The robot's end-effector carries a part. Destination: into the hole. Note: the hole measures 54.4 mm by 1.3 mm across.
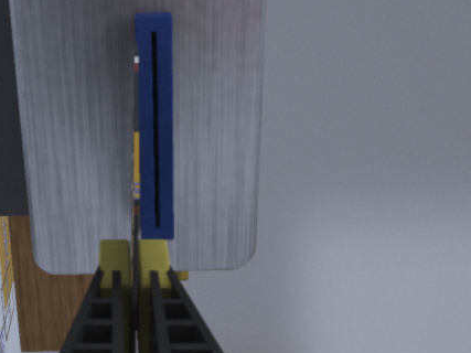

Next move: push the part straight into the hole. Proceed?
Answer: No. Tilt the part's back end 2 deg toward the camera, pivoting on its tip. Roll it 3 deg counterclockwise, as seen from its back end. Move the part 5.7 mm right and 0.8 mm toward the camera. Then guide it straight in.
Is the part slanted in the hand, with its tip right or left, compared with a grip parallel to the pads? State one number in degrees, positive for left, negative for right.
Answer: -1
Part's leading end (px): x=134, y=143
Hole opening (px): x=155, y=135
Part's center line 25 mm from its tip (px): x=134, y=185
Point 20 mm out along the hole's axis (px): x=158, y=164
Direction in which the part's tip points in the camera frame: [0.03, -0.49, 0.87]
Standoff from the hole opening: 2.5 mm
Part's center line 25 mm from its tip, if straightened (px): x=135, y=181
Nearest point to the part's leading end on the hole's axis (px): x=156, y=138
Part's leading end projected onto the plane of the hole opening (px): x=134, y=140
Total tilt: 3 deg
